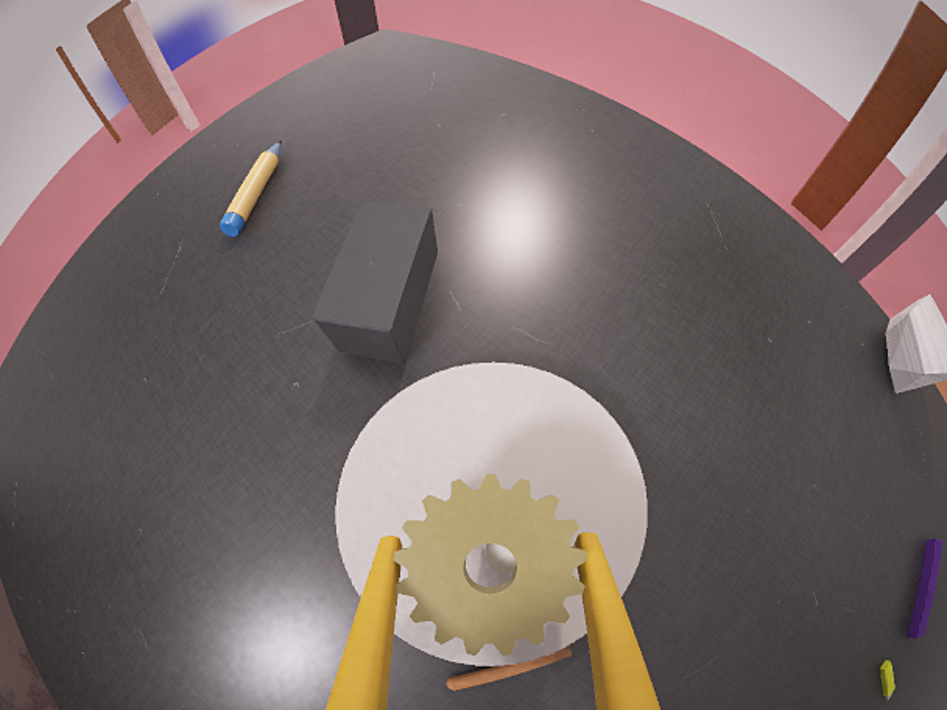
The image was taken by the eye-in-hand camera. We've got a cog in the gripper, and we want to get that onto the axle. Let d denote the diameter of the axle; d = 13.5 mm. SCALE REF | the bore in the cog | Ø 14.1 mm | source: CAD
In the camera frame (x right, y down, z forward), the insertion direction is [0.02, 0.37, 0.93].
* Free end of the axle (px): (507, 552)
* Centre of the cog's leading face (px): (490, 564)
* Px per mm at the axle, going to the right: 3.4
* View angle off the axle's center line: 8.5 deg
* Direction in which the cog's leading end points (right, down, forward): [0.06, 0.37, 0.93]
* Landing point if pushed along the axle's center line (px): (490, 562)
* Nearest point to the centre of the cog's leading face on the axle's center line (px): (508, 554)

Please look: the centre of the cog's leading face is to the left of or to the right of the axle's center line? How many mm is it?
5 mm left

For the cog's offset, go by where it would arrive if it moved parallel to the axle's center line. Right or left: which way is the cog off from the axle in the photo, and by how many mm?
Left, 5 mm

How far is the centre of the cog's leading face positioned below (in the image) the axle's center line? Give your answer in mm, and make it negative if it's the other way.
3

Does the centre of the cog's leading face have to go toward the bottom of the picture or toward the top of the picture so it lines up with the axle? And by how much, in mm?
3 mm up

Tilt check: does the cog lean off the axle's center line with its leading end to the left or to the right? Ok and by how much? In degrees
2.6 deg right
